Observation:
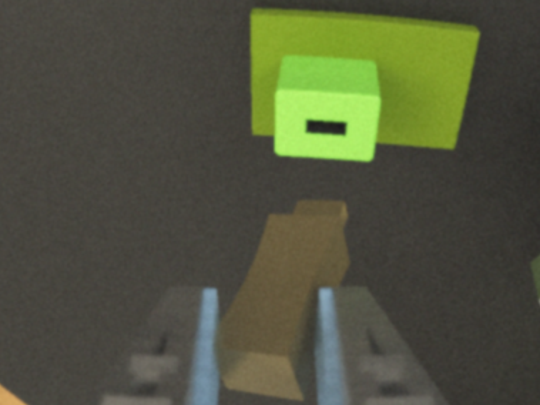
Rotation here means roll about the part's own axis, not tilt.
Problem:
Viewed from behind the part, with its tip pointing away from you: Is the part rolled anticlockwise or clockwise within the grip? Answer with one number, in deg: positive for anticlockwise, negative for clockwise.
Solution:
+15
